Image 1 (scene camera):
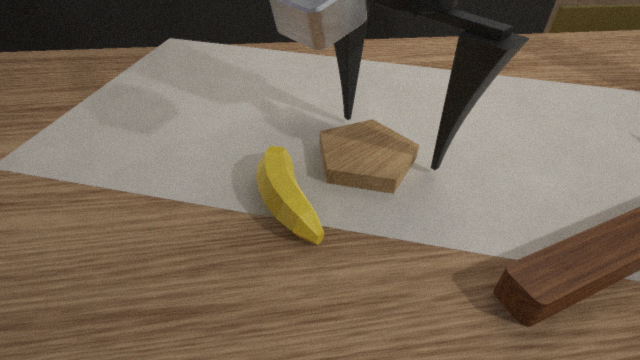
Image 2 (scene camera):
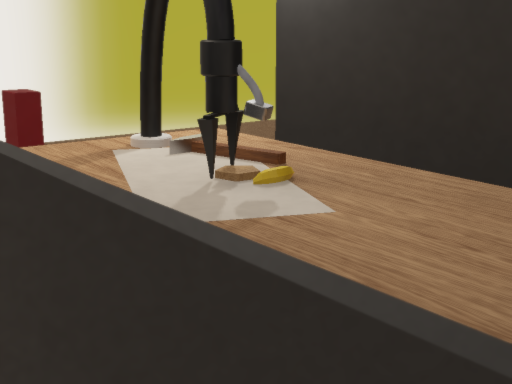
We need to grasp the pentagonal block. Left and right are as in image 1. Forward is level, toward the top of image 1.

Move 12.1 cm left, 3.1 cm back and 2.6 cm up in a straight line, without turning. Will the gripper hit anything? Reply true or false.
true
